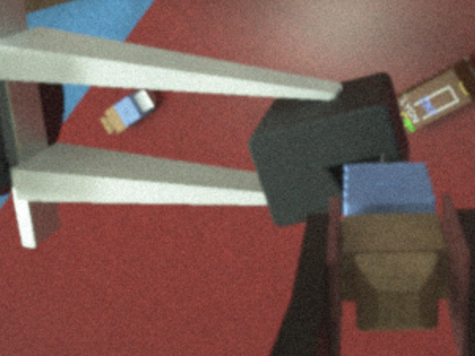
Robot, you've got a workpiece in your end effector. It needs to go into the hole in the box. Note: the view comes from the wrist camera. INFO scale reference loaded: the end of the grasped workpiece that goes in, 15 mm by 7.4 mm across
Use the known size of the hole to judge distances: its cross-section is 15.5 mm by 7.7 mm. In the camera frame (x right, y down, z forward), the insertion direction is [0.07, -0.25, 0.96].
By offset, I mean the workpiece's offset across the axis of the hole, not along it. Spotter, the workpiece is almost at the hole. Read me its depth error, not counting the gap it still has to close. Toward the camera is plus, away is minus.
+2.6 mm
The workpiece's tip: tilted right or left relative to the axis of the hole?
Left
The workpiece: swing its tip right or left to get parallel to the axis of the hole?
Right
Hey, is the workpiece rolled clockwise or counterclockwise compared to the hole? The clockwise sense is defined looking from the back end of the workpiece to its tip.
Clockwise
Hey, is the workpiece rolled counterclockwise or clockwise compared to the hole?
Clockwise
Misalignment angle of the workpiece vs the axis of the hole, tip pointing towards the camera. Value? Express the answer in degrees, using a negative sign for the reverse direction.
-1
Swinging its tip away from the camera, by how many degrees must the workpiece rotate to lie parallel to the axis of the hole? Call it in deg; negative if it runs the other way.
-1
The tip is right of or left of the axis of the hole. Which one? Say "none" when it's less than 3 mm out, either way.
Right
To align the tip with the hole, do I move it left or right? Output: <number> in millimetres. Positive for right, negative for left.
-7.1
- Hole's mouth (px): (357, 175)
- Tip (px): (384, 175)
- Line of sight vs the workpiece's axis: 22°
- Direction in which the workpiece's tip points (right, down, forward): [0.01, -0.24, 0.97]
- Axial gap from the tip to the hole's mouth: 3.8 mm
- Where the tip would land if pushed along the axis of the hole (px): (384, 169)
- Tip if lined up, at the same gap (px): (356, 181)
